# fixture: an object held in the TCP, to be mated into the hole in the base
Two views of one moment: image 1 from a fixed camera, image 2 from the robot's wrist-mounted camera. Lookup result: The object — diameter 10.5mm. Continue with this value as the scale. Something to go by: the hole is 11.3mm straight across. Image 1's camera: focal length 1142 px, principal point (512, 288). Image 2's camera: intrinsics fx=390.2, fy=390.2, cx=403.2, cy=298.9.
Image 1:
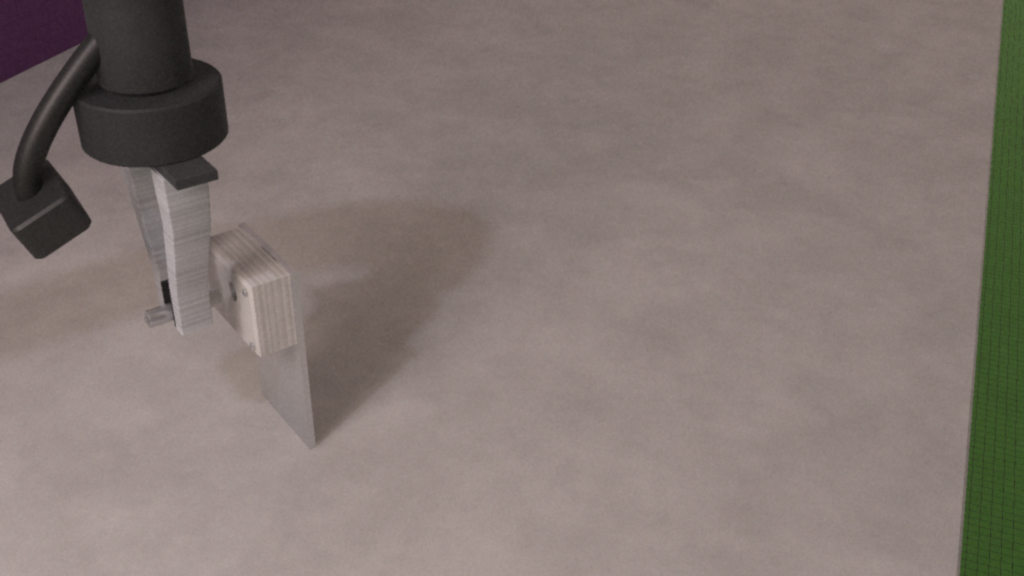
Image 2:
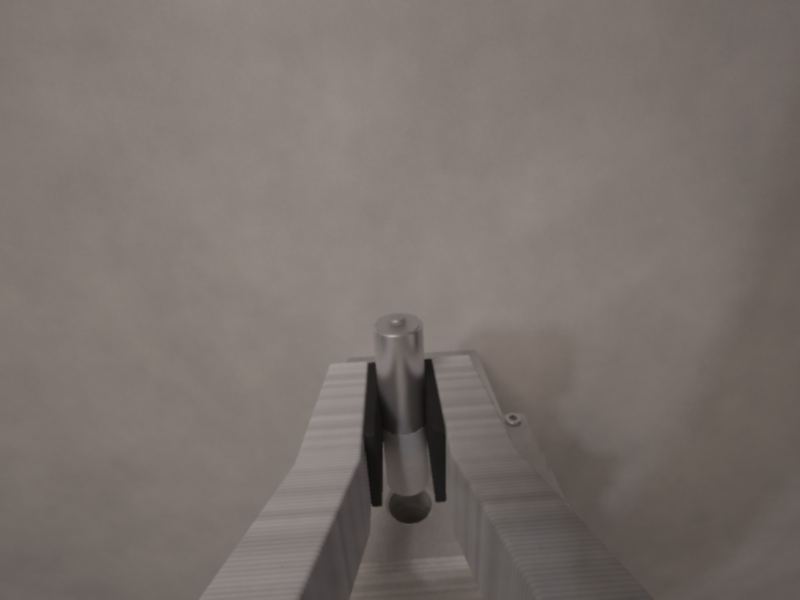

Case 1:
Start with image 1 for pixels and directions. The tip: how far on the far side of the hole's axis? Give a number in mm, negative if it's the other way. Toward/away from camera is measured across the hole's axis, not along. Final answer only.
-0.2
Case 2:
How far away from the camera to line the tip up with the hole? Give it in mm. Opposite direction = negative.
0.2
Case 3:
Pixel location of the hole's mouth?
(232, 291)
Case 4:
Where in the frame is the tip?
(219, 295)
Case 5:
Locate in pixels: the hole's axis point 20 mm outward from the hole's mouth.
(200, 301)
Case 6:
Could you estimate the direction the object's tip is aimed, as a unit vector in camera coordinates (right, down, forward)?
[0.81, -0.31, 0.50]
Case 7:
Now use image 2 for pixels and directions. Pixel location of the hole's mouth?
(410, 501)
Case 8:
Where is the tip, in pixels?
(407, 479)
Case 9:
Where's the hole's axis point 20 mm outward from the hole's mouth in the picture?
(406, 442)
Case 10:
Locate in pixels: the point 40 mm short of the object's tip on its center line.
(398, 339)
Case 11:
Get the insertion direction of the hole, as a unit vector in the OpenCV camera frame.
[0.05, 0.92, 0.40]
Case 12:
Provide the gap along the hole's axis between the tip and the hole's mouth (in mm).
8.0 mm
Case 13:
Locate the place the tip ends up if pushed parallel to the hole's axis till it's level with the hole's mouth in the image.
(409, 501)
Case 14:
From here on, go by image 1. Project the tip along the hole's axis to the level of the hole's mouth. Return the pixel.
(232, 291)
